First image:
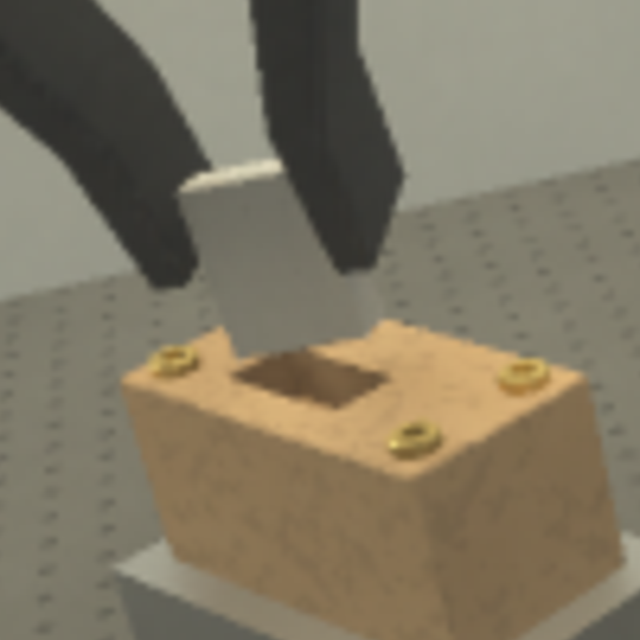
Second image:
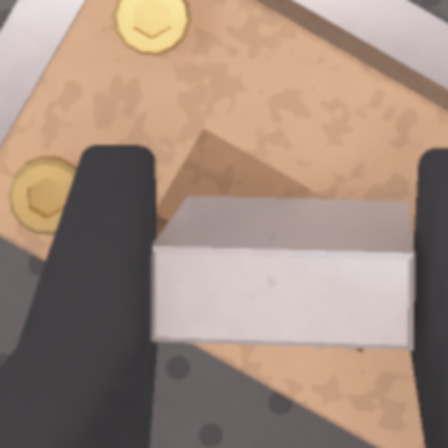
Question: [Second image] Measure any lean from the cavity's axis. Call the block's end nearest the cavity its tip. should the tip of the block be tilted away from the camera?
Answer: no
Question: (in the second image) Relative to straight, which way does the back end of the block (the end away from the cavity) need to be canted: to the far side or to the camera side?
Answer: Far side
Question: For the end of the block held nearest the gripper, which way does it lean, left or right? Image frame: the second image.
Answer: left
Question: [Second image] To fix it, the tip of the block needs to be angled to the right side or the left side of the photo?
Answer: It needs to be angled to the left side.
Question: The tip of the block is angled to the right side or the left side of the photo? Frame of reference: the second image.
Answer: It is angled to the right side.
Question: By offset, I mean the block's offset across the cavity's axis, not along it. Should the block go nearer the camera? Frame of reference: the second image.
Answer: No
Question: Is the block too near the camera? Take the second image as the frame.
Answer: Yes
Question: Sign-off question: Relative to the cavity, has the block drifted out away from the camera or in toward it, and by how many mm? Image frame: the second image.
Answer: In toward the camera, 1 mm
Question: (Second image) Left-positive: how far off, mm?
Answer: -1 mm
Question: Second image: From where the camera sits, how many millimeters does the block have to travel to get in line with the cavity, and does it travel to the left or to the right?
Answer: 1 mm, to the left
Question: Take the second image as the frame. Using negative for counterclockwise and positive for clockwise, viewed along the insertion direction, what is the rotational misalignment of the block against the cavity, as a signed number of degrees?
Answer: -30°
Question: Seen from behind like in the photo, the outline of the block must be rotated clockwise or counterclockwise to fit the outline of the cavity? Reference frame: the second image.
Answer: clockwise
